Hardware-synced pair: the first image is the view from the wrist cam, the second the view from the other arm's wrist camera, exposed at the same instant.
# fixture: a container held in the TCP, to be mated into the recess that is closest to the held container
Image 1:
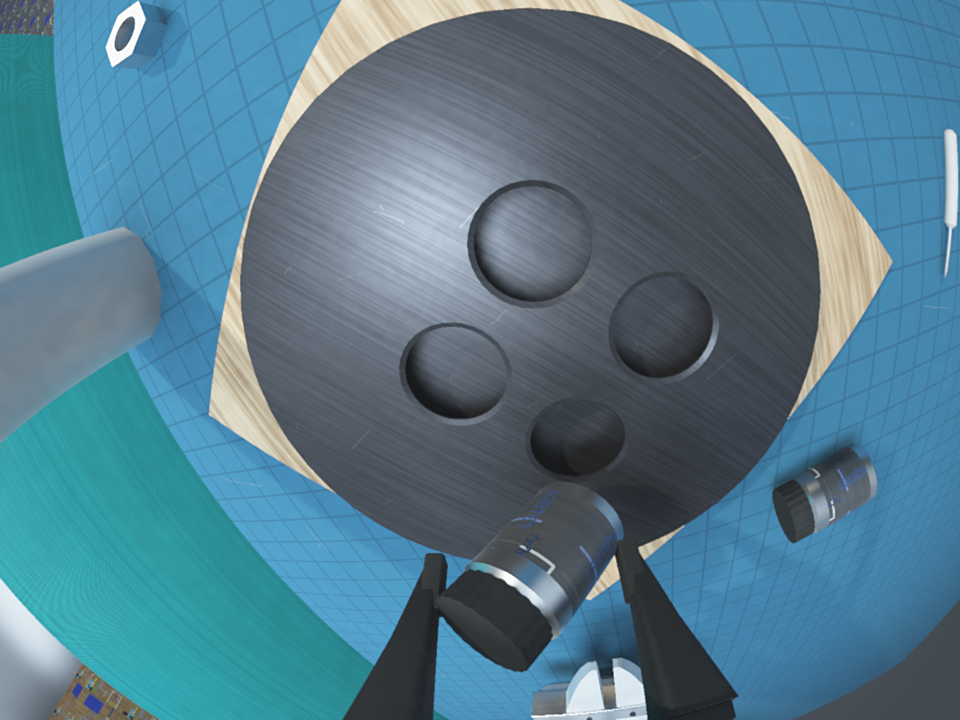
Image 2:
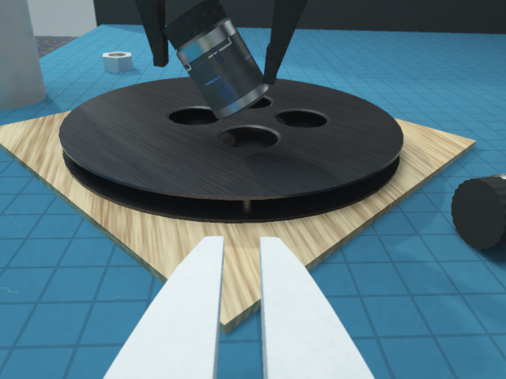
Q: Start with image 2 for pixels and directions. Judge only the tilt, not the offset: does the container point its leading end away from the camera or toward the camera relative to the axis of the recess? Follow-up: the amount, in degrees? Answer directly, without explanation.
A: toward, 5.8°
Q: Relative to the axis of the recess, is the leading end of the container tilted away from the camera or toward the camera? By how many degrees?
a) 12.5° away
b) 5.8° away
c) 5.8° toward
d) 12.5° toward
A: c
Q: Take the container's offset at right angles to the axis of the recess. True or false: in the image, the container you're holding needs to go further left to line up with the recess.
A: False
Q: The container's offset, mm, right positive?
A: -3.2 mm
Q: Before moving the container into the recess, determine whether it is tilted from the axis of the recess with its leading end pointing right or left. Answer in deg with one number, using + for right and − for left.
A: 32.7
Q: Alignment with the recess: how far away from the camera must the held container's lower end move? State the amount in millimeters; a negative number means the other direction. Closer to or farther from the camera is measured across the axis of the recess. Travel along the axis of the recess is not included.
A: 15.0
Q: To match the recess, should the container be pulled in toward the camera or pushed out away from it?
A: Pushed out
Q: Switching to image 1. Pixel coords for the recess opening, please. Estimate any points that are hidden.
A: (578, 442)
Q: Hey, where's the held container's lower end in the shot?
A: (580, 517)
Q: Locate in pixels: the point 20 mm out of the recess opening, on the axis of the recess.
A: (583, 476)
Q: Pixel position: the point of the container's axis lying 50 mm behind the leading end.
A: (495, 619)
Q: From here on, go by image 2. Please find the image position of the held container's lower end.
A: (244, 104)
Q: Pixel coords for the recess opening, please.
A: (248, 136)
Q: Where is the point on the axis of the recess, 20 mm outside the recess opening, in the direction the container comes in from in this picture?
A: (249, 106)
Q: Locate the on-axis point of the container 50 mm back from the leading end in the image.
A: (196, 25)
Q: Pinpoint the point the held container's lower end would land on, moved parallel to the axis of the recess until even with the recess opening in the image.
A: (243, 145)
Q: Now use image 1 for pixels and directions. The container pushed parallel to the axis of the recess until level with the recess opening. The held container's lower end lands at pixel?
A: (575, 472)
